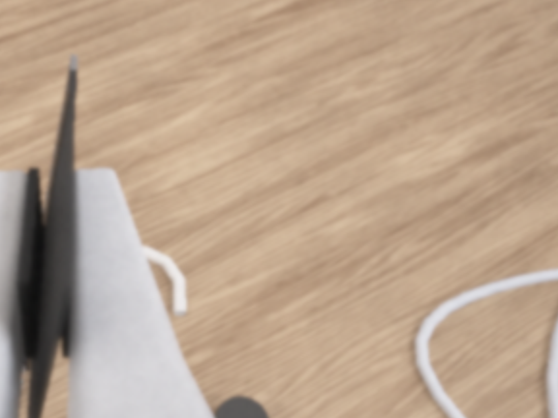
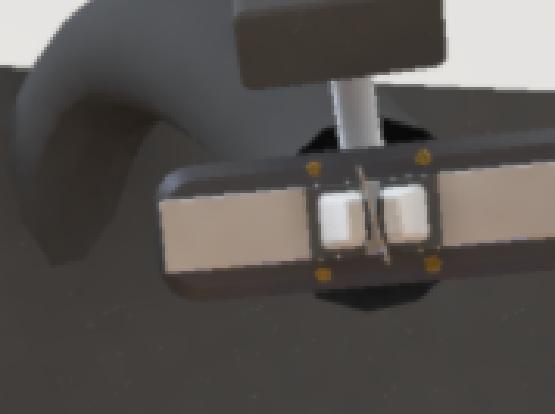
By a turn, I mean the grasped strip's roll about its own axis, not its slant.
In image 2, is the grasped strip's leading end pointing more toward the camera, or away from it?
toward
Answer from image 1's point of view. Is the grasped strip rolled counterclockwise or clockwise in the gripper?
clockwise
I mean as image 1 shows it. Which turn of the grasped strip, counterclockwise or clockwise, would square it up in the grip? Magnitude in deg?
12 degrees counterclockwise
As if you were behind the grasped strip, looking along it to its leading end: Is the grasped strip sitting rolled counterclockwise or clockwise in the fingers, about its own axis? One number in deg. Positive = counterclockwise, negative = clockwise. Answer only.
-12
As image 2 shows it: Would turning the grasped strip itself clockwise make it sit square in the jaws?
yes
